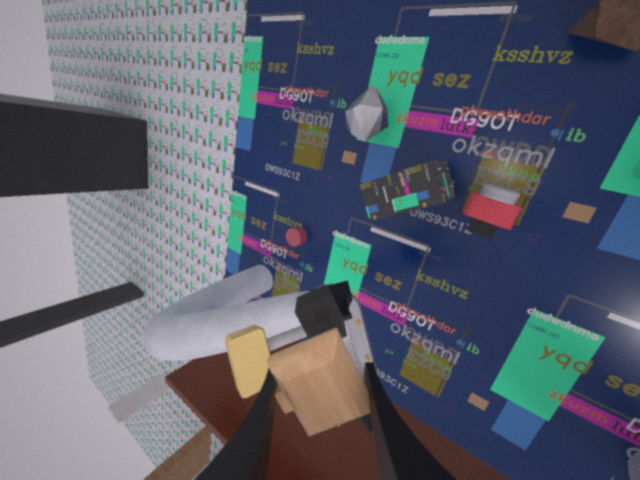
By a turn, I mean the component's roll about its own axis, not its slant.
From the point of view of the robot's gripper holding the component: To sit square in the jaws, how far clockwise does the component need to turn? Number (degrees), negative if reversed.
24
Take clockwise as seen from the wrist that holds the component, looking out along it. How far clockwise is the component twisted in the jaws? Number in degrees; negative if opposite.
-24
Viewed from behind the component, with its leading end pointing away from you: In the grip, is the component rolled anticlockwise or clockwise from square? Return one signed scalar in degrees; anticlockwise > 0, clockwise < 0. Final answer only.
24
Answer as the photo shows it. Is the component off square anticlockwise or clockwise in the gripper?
Anticlockwise
